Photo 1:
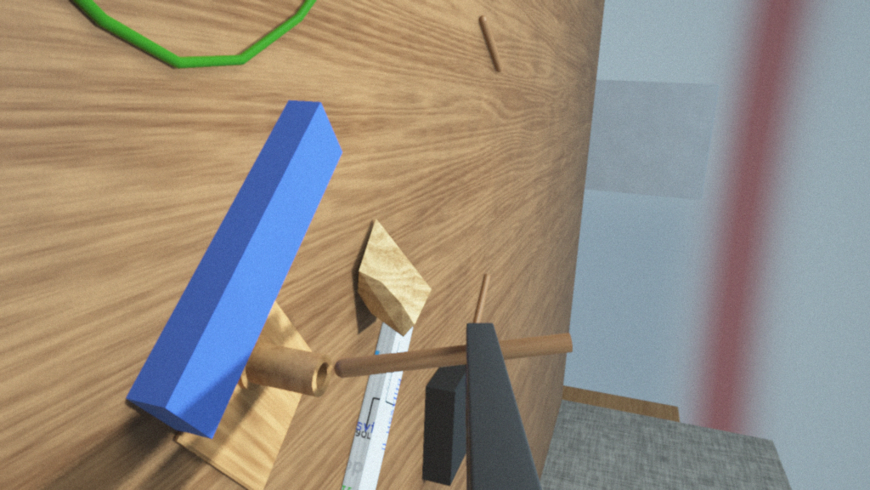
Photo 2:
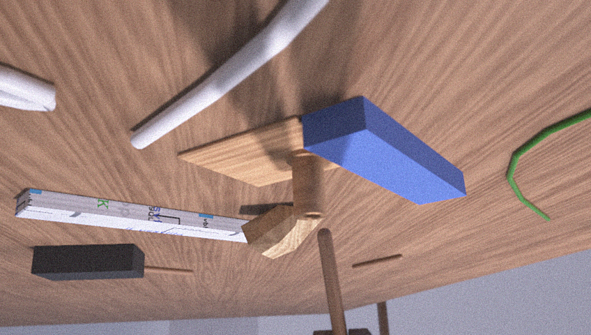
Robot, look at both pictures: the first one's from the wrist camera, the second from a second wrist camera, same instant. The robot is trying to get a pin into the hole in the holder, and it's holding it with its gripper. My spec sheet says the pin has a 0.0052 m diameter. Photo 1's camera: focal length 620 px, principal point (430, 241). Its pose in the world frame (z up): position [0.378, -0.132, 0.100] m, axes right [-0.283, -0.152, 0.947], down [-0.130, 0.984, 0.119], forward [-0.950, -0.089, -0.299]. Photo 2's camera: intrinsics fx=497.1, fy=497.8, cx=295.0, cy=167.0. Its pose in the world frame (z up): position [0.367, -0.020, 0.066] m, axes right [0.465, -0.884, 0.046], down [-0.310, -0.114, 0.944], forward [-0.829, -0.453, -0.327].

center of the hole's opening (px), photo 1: (322, 376)
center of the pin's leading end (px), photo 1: (334, 369)
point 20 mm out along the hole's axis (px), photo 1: (389, 389)
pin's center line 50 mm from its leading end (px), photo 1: (518, 348)
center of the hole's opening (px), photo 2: (310, 216)
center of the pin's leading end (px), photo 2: (323, 228)
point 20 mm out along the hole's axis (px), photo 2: (313, 273)
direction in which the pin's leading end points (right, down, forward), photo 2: [-0.16, -0.99, -0.02]
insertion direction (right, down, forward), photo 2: [-0.05, -0.94, 0.33]
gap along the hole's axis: 5 mm
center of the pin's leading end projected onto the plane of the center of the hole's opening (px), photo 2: (322, 215)
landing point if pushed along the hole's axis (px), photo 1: (319, 366)
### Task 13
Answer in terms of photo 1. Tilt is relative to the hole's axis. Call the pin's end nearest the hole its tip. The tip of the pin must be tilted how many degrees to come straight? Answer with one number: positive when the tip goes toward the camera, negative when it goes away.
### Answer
-13°
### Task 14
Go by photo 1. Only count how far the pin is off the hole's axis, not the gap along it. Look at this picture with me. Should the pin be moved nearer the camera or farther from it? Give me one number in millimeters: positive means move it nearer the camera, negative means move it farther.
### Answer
-4 mm
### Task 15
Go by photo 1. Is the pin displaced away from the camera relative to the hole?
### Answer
No
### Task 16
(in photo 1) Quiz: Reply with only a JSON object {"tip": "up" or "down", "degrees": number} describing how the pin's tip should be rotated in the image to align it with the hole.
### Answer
{"tip": "up", "degrees": 17}
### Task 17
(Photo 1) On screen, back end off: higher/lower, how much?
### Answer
Higher, 17°
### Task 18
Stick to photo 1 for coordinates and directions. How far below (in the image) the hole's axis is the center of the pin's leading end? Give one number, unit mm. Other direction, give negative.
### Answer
-2
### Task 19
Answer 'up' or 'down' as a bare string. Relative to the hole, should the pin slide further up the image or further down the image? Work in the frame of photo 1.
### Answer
down
